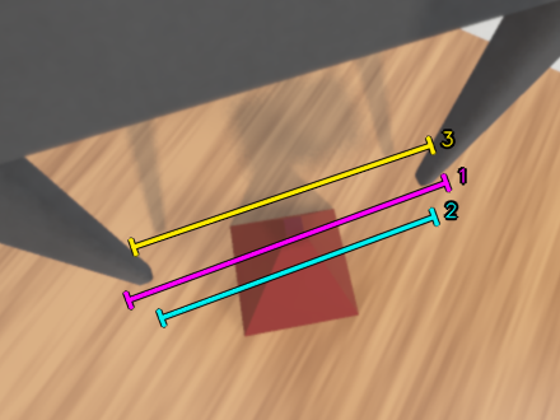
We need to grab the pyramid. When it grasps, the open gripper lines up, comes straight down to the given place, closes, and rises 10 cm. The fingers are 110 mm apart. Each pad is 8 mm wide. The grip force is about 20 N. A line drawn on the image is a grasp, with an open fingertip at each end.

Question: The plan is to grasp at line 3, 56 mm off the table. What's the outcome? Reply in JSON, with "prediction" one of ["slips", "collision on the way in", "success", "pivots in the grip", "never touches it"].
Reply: {"prediction": "never touches it"}
